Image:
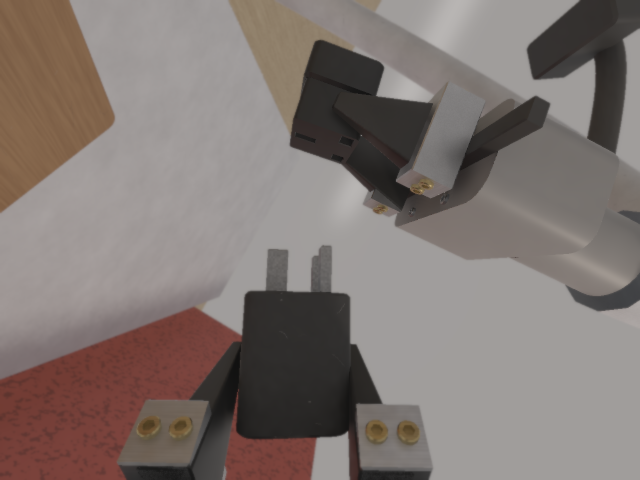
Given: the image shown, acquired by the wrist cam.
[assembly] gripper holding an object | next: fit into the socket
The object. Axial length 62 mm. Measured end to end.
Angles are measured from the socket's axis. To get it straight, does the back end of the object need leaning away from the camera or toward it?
Away from the camera
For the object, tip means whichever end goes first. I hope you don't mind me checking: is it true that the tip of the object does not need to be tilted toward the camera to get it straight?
No
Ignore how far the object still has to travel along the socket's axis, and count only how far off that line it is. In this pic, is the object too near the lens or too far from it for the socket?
Too near
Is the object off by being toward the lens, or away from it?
Toward the lens, 12.3 mm.
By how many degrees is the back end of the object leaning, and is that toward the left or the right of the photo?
15°, toward the right.
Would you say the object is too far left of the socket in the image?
No
